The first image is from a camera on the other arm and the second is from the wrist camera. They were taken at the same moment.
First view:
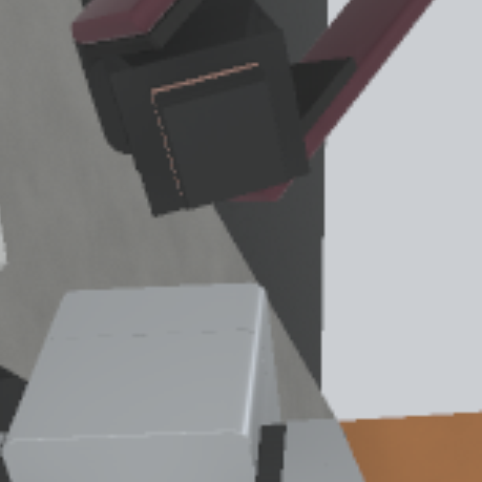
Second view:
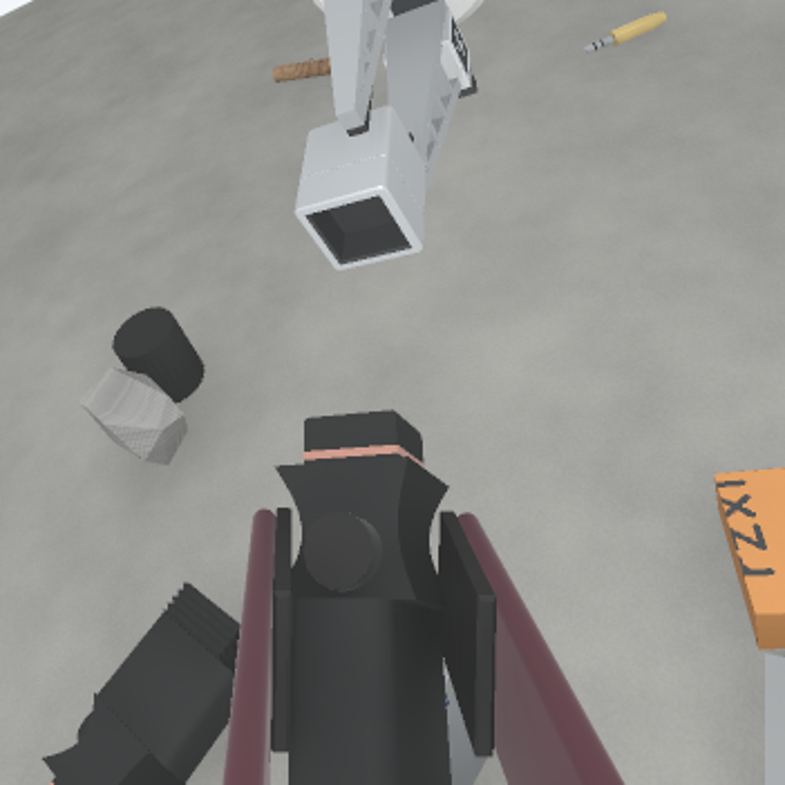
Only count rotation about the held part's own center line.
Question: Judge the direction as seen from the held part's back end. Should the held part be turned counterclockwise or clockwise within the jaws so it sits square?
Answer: Clockwise
